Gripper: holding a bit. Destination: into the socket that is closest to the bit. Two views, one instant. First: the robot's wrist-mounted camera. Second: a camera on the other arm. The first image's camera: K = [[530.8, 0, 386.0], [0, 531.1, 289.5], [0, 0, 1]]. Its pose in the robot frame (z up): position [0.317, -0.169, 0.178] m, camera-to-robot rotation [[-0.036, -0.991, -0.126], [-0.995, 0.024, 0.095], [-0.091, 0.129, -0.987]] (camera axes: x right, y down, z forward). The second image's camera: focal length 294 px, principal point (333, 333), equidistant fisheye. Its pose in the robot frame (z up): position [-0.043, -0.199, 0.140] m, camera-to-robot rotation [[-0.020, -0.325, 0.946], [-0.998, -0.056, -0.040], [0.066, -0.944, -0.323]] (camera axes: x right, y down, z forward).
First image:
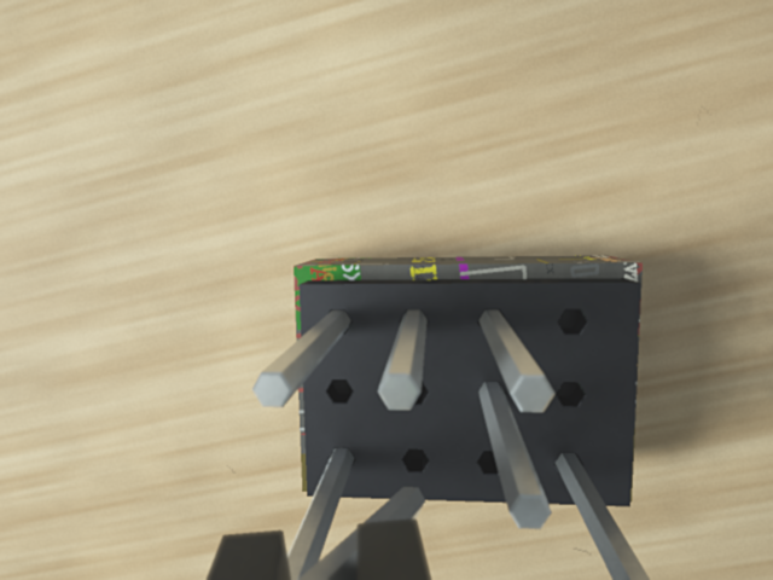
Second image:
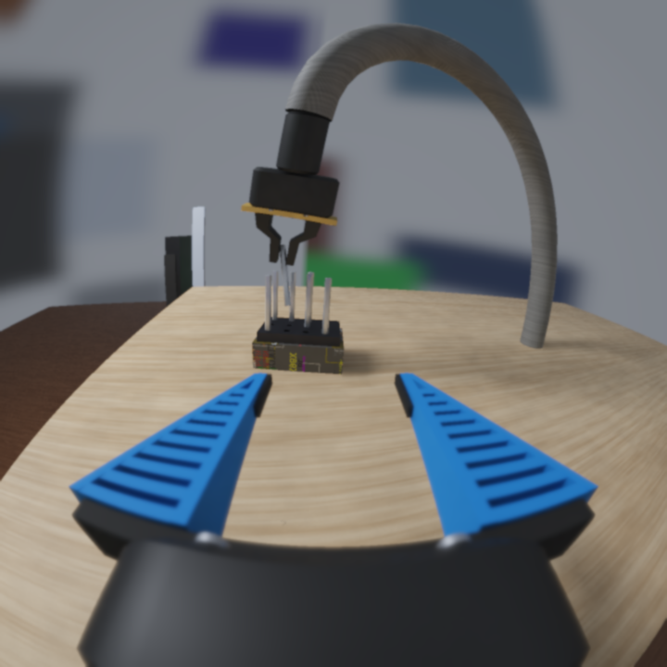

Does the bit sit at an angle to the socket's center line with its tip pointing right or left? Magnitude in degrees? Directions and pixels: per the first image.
11 degrees right
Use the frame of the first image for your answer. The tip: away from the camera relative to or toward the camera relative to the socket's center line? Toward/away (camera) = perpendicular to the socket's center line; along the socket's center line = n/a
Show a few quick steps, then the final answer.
The first image: tip at (411, 500), socket at (415, 461)
The second image: tip at (287, 306), socket at (286, 330)
Let g be the gap along the axis, d the offset away from the first image's camera, and s the offset to the right in the first image
s ≈ -0.2 mm
In the first image it looks 8.4 mm out along the axis: 0.43 g + 0.9 d = 8.4
In the second image it looks 25.7 mm out along the axis: 0.95 g - 0.31 d - 0.07 s = 25.7
Solving: g = 26.0 mm, d = -3.1 mm
Answer: Toward
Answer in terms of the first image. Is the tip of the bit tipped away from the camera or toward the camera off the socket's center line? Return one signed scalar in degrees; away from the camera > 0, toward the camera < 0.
16
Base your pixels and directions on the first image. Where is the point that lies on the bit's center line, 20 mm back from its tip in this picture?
(389, 523)
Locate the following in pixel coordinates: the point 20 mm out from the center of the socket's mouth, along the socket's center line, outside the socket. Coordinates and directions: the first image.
(412, 499)
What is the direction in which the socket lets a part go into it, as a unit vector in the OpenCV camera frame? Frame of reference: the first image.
[0.09, -0.13, 0.99]
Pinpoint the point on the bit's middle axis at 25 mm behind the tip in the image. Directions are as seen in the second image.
(285, 282)
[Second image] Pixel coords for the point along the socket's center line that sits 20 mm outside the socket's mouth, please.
(287, 312)
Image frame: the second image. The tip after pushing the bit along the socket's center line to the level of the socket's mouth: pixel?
(287, 329)
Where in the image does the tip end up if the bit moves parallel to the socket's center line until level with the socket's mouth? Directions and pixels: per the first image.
(415, 450)
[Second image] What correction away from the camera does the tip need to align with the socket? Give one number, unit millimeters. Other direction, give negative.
-3.0
